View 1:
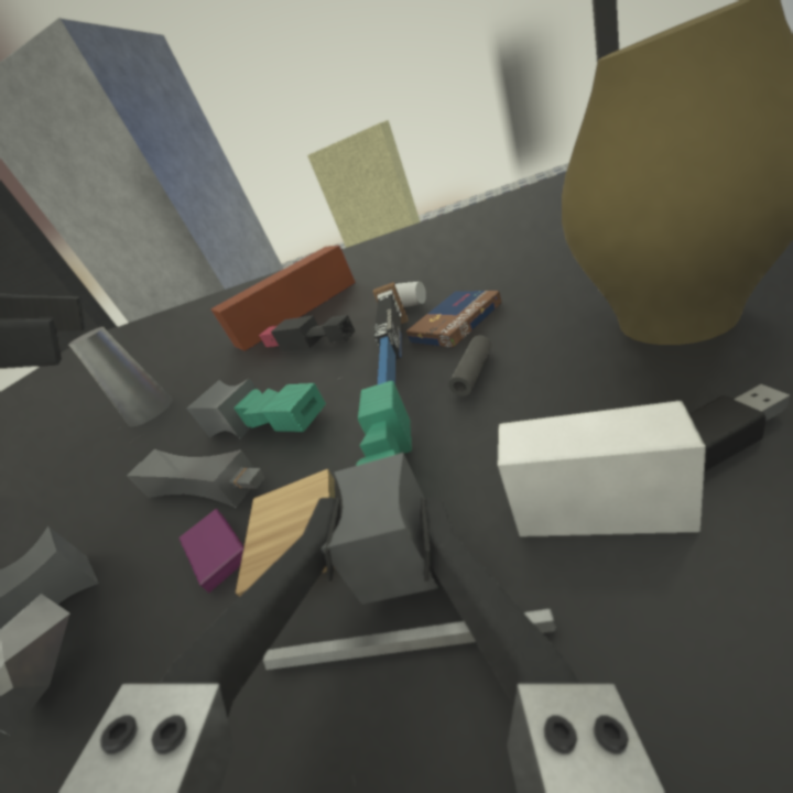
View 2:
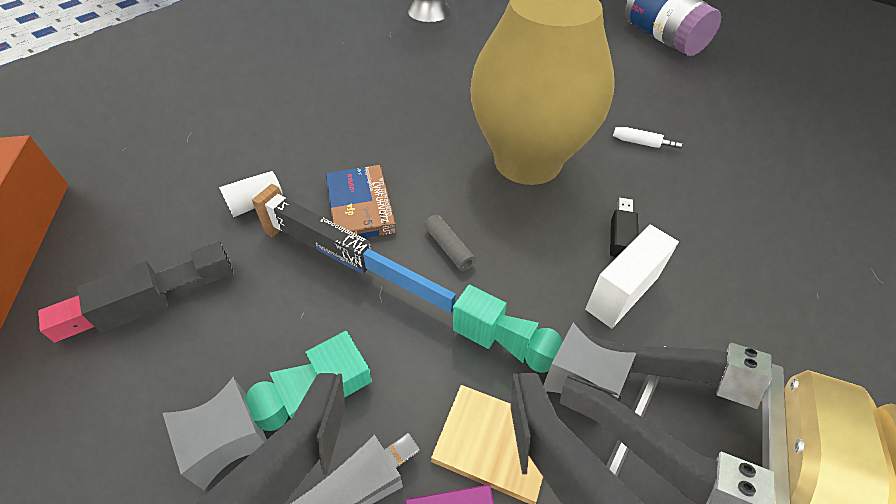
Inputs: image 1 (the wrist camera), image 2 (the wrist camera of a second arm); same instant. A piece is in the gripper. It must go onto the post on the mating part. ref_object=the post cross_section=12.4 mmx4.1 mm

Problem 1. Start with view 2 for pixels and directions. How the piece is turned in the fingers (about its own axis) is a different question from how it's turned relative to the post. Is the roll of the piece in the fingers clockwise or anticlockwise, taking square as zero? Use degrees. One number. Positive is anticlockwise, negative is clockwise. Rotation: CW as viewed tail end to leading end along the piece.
20
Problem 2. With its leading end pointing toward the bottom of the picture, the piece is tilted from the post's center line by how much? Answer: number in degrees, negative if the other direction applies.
0
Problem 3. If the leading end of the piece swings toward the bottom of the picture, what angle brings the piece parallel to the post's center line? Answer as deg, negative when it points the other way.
0
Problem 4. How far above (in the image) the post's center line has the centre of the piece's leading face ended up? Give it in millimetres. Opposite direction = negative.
0
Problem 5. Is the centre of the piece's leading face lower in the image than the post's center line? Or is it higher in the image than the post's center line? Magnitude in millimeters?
0 mm
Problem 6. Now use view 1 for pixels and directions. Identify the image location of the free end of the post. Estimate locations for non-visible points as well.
[386, 401]
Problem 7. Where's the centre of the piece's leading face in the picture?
[386, 406]
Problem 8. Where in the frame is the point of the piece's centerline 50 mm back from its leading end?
[383, 489]
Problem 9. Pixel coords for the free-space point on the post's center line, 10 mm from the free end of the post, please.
[385, 414]
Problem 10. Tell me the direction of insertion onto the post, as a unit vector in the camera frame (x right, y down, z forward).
[0.00, -0.55, 0.83]
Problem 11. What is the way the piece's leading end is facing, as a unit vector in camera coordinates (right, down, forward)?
[-0.01, -0.55, 0.84]
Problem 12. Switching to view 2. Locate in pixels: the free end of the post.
[453, 303]
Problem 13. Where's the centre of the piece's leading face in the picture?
[460, 307]
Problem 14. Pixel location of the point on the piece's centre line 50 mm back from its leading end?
[555, 356]
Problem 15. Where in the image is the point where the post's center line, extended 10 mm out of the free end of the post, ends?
[471, 313]
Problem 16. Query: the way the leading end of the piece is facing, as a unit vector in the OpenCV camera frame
[-0.85, -0.41, 0.32]
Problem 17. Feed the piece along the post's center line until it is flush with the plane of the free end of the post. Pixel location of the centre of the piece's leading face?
[453, 303]
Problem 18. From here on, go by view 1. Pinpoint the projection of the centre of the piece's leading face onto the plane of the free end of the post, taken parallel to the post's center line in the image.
[386, 400]
